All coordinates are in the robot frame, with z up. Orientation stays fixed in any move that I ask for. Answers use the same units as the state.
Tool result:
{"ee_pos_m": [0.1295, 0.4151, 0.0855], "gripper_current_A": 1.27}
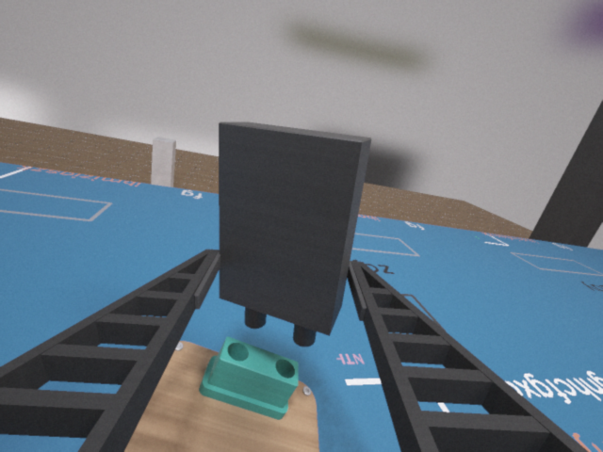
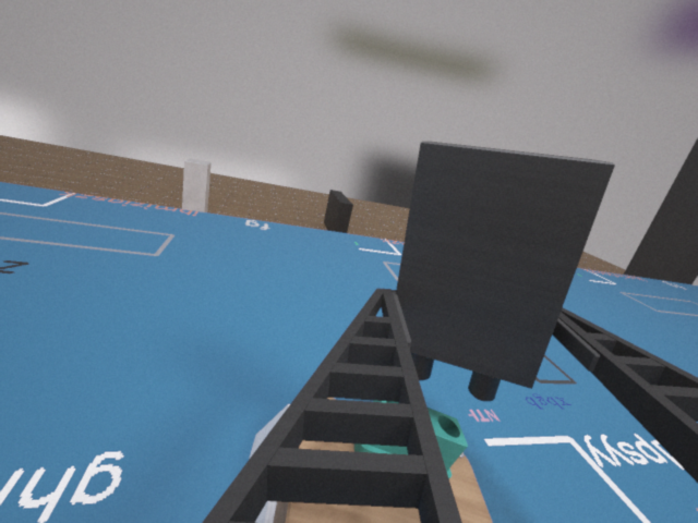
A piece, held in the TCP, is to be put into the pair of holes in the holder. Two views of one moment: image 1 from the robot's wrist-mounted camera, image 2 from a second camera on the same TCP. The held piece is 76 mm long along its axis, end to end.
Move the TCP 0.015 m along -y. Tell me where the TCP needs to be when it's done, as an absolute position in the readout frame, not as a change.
[0.1295, 0.4001, 0.0855]
